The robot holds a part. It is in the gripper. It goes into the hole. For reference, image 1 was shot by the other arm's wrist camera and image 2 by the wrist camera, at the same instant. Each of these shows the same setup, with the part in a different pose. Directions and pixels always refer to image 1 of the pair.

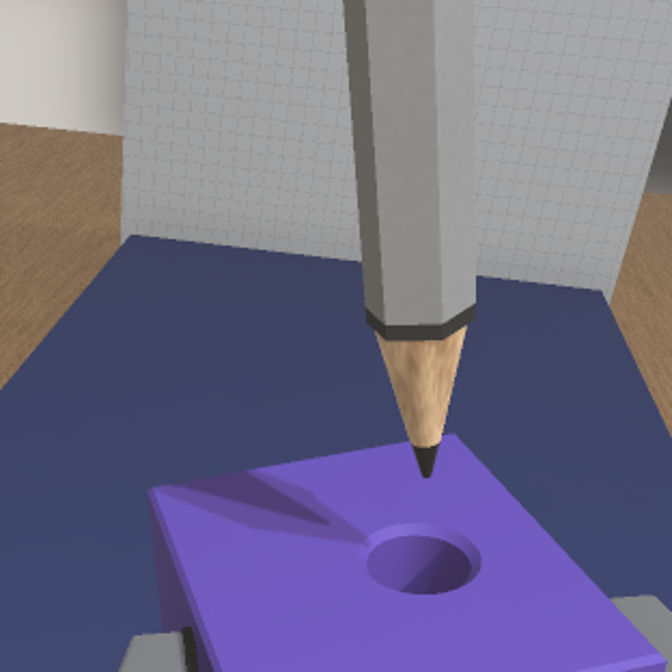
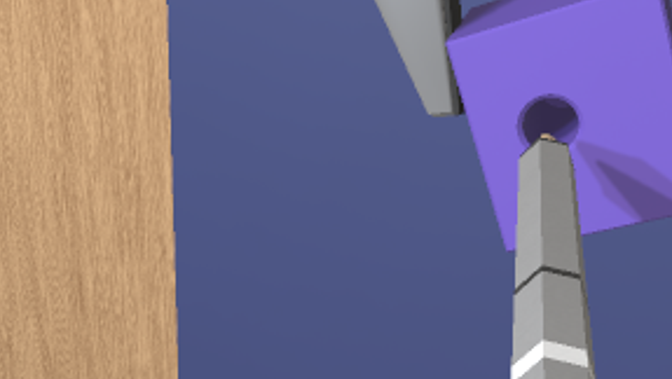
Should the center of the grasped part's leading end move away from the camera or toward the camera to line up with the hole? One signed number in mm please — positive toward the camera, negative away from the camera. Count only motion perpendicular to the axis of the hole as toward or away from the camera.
-1.7
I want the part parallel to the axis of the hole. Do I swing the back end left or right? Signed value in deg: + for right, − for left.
+5
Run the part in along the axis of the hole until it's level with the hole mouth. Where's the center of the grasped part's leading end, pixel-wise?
[419, 566]

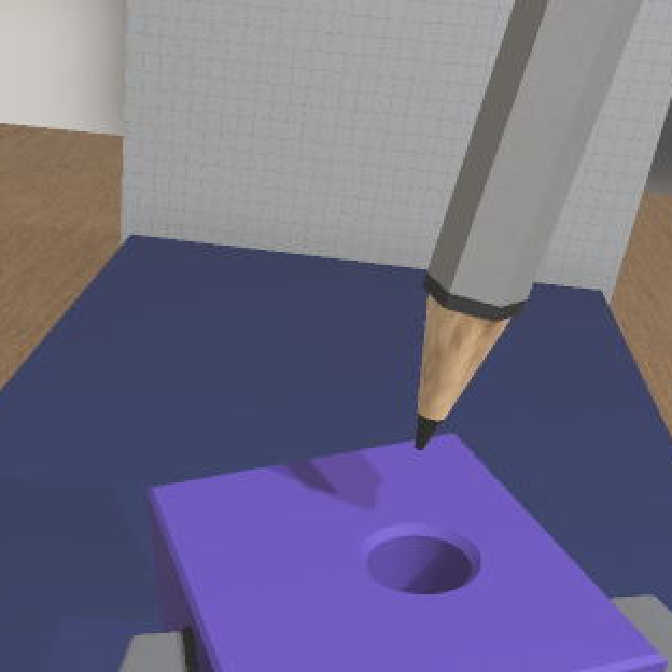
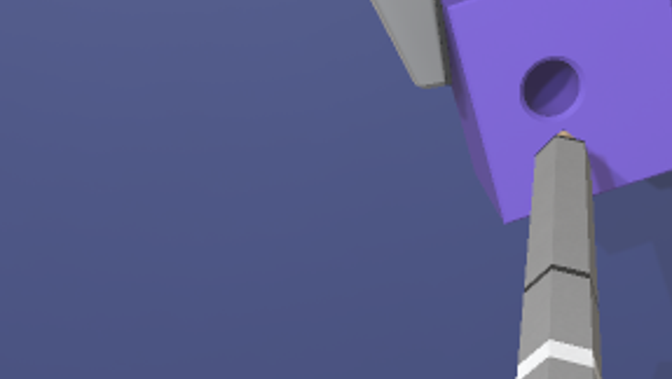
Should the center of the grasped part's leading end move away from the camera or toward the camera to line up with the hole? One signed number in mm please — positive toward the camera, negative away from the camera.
+5.7
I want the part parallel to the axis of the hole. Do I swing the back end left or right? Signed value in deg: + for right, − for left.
-14
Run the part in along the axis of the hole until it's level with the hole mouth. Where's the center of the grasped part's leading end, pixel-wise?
[413, 528]

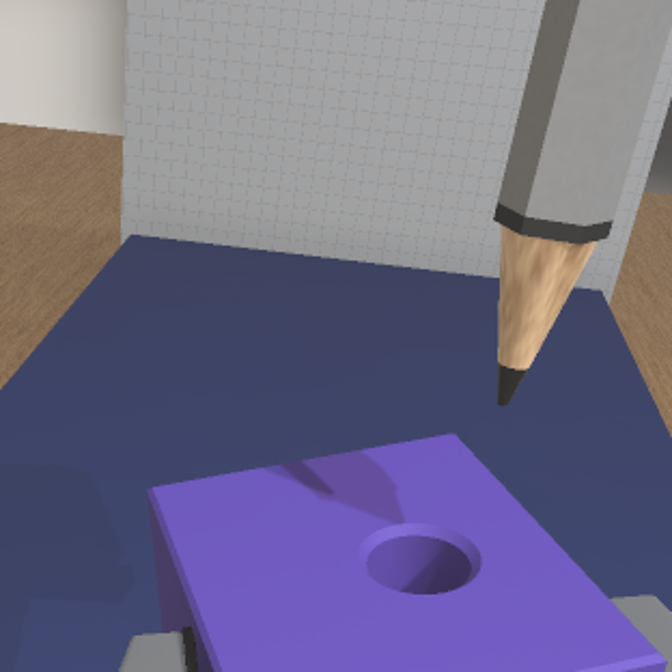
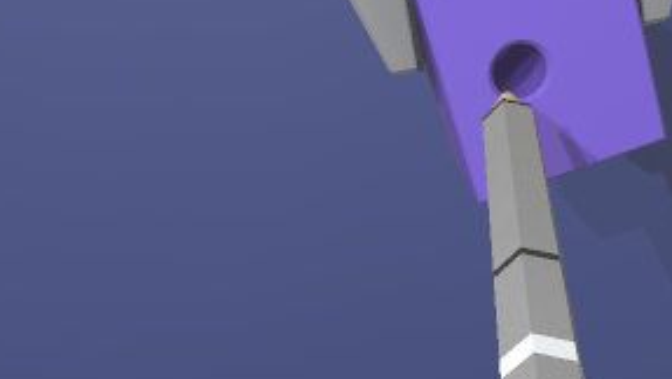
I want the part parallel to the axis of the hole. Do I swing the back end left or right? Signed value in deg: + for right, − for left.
-8
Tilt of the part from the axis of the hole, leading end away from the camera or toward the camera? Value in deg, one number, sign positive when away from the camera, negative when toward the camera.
-6
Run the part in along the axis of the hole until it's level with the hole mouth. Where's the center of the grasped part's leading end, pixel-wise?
[484, 561]

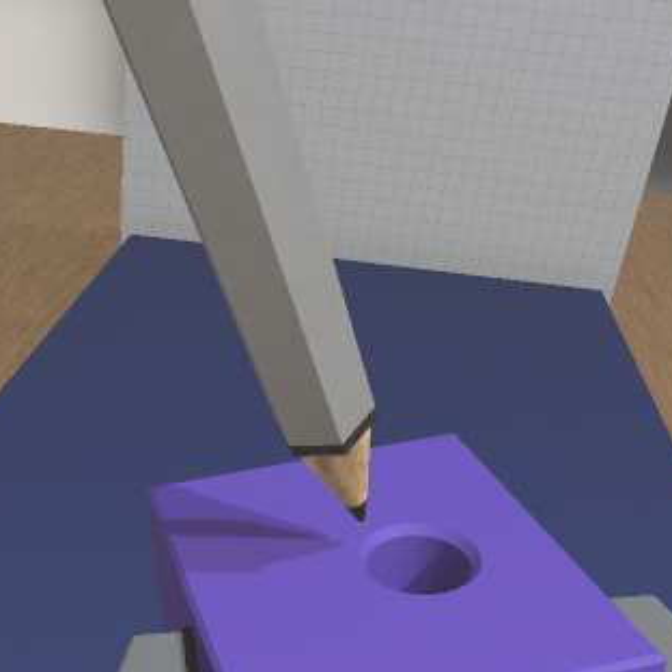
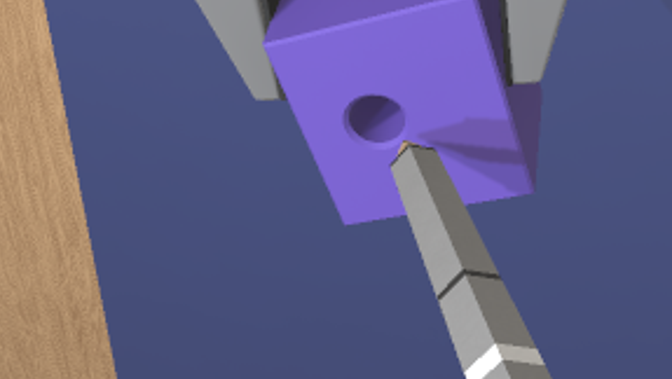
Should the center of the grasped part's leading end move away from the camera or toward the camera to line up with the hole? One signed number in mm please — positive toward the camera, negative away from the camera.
+0.1
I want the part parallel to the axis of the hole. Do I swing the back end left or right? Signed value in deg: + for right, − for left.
+11
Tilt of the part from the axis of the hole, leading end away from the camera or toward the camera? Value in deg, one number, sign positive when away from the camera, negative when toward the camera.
+22
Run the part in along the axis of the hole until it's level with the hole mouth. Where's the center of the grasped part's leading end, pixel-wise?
[359, 553]
